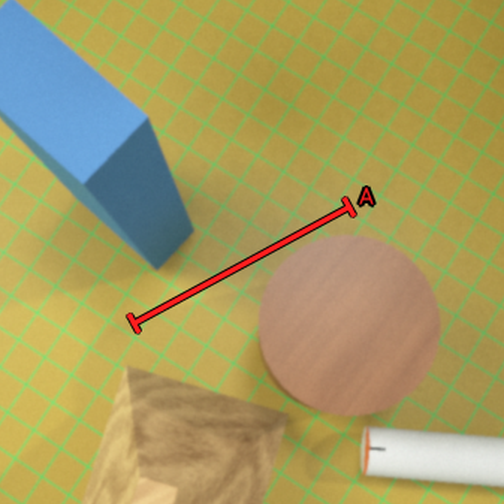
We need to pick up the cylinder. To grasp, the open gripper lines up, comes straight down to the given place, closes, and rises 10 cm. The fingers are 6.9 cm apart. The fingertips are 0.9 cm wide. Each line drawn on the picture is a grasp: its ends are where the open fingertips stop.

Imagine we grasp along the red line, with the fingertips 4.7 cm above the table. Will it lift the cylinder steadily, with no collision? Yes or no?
No
